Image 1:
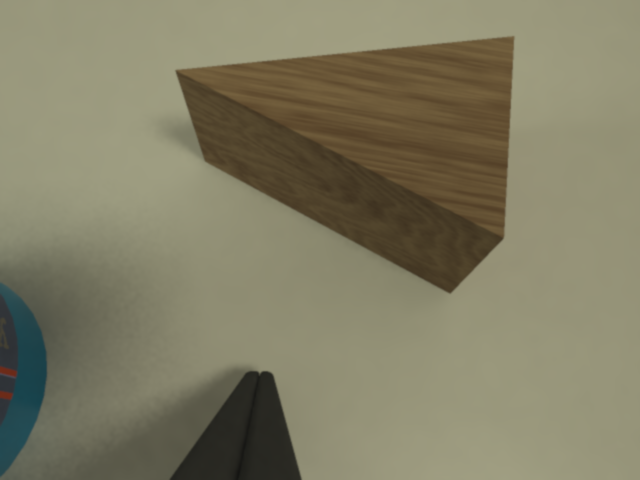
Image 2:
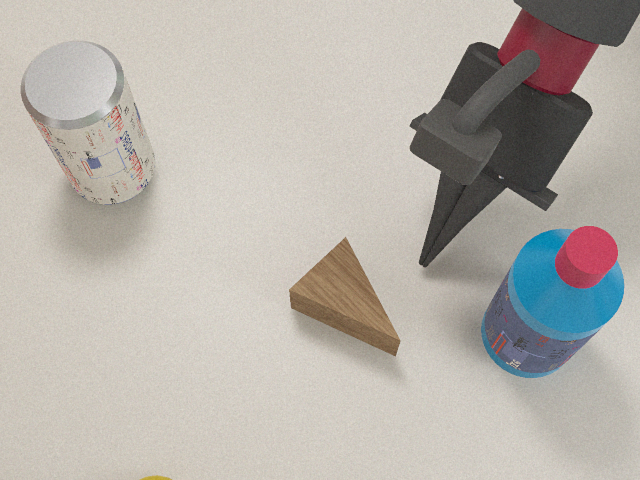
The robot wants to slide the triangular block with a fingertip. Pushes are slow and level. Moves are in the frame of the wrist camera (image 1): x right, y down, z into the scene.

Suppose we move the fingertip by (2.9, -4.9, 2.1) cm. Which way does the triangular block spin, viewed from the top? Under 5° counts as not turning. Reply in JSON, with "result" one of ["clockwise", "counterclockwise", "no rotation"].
{"result": "no rotation"}

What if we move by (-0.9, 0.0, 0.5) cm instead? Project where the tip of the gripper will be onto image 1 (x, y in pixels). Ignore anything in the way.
(226, 372)

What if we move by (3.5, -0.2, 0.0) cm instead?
(404, 369)
